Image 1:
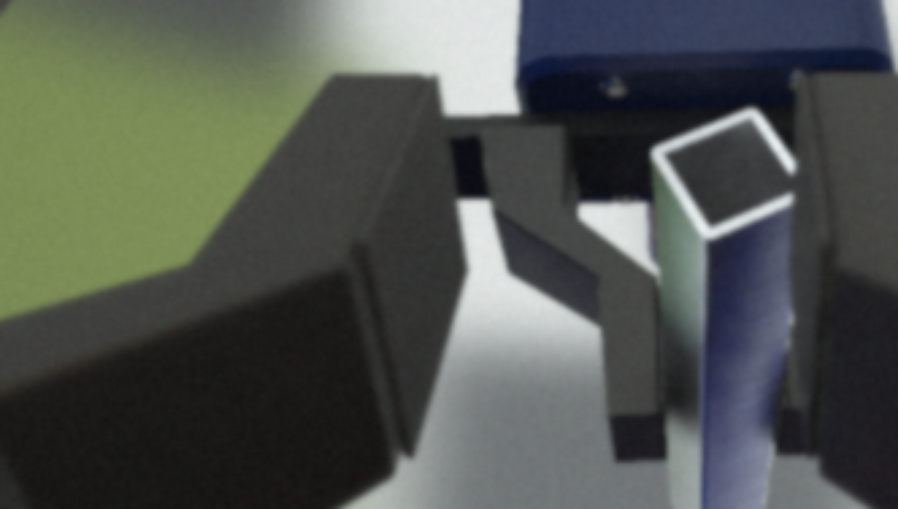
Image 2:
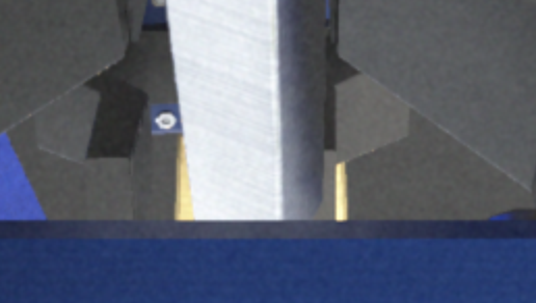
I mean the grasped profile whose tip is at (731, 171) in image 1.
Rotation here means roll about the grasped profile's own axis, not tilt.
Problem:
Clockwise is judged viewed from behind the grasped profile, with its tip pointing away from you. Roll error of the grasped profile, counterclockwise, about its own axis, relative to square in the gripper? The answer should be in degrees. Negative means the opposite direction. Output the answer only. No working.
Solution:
-25

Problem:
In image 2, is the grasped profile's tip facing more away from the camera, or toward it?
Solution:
away
